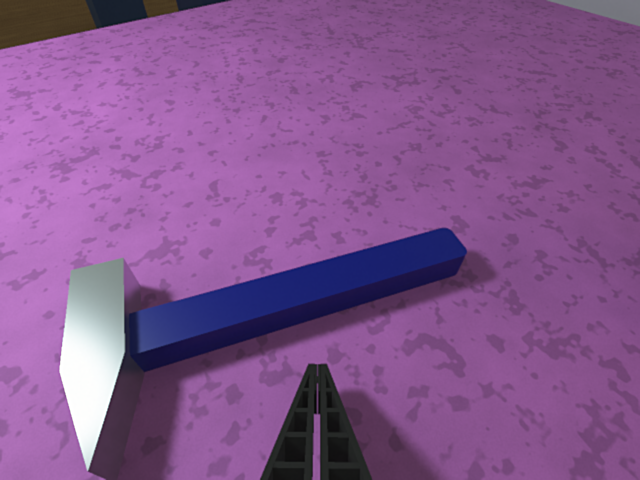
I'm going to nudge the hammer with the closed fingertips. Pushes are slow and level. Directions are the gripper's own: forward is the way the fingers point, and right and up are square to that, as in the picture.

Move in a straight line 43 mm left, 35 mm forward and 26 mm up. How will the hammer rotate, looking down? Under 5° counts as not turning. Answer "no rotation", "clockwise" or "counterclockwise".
counterclockwise

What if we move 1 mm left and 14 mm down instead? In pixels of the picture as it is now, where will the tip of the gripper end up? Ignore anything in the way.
[314, 400]

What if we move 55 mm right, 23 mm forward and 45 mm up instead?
[424, 273]

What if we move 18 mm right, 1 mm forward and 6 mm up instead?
[354, 361]

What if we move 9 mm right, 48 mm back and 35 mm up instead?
[344, 359]

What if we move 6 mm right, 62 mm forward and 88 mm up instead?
[330, 184]

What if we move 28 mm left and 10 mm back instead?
[256, 386]
